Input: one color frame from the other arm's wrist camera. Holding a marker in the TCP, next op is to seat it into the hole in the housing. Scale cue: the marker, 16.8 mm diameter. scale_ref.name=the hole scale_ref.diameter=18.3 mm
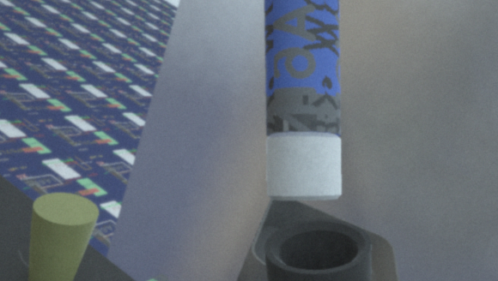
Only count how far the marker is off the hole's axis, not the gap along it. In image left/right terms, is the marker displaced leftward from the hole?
Yes

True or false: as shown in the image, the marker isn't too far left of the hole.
False

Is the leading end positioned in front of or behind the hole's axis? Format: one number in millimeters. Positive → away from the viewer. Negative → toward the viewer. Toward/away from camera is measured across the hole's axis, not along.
4.4

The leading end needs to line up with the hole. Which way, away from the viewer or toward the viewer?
toward

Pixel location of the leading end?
(304, 199)

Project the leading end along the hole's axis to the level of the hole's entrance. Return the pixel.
(306, 234)

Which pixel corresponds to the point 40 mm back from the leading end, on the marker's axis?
(302, 21)

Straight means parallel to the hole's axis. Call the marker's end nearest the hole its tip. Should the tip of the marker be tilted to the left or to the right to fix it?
The tip should be tilted to the right.

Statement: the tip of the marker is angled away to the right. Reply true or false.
false

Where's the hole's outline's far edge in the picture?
(317, 224)

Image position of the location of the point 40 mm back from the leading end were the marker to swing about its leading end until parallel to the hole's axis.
(294, 9)

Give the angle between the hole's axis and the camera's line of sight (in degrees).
59°

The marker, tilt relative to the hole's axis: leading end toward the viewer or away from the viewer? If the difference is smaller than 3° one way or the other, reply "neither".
toward

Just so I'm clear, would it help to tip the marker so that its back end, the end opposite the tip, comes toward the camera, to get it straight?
Yes

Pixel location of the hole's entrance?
(318, 243)

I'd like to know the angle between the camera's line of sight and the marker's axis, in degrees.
88°

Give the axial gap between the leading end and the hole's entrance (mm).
9.3 mm

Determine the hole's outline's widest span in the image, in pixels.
80 px

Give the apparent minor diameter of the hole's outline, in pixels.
41 px

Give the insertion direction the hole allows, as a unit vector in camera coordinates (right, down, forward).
[0.00, 0.91, 0.42]

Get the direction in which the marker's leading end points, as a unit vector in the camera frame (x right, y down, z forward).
[0.01, 1.00, 0.04]

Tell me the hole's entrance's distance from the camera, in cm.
10.3 cm
